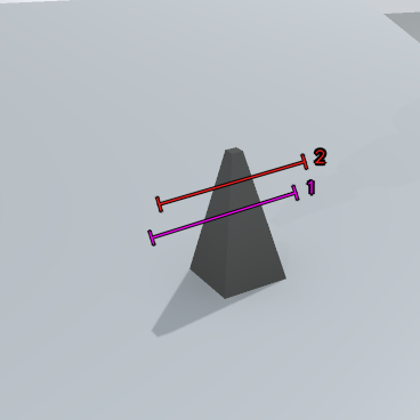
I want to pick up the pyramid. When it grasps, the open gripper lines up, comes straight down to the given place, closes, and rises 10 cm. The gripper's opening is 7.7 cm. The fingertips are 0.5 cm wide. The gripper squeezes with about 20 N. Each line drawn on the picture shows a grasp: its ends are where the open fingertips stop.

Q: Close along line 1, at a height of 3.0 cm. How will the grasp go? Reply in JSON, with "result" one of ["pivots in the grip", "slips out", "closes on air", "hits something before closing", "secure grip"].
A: {"result": "secure grip"}
